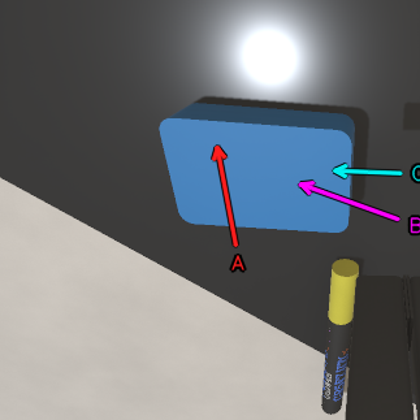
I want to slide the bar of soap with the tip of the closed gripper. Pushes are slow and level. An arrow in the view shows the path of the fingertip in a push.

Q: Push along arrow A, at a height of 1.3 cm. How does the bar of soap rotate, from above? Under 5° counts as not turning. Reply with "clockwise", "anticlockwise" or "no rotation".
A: clockwise

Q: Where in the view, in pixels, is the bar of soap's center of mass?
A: [267, 169]

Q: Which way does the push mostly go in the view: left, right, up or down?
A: up

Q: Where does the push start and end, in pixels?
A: From [235, 245] to [217, 147]
